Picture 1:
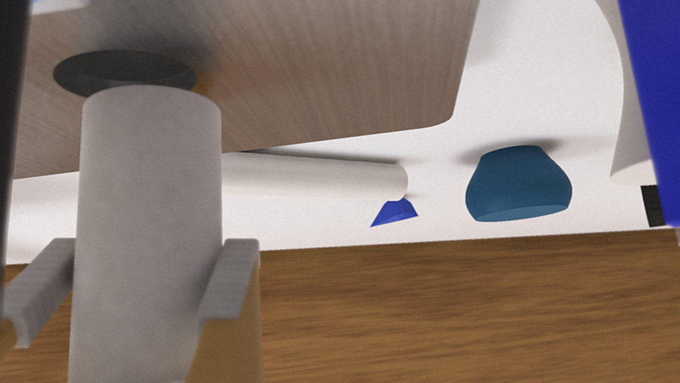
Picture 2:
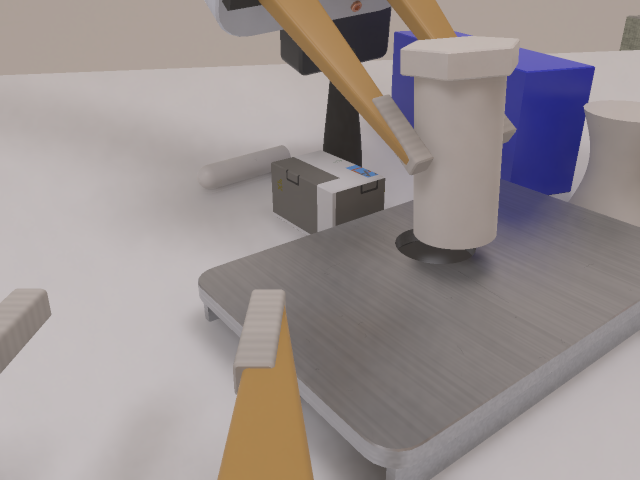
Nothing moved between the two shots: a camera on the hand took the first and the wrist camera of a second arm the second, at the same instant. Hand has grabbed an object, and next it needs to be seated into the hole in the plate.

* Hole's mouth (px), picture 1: (127,79)
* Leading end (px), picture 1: (154,113)
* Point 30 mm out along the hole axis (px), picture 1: (130,216)
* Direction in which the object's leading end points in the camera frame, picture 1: [-0.06, -0.96, 0.27]
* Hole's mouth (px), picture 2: (435,244)
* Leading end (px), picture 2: (454,231)
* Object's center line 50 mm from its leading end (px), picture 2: (459,91)
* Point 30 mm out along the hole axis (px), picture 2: (442,167)
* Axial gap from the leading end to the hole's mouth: 6.4 mm
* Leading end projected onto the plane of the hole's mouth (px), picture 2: (452,247)
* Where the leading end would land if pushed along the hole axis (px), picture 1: (153,86)
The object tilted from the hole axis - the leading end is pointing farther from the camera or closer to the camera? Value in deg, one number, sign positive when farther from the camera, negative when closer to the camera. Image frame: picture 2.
-1
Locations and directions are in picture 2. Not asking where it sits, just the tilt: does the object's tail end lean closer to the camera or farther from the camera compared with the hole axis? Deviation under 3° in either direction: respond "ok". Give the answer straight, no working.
ok
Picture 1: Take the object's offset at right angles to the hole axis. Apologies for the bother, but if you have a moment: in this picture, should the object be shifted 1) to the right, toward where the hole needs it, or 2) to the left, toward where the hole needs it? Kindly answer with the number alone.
2
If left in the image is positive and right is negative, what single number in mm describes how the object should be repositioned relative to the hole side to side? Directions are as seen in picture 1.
+5.4 mm
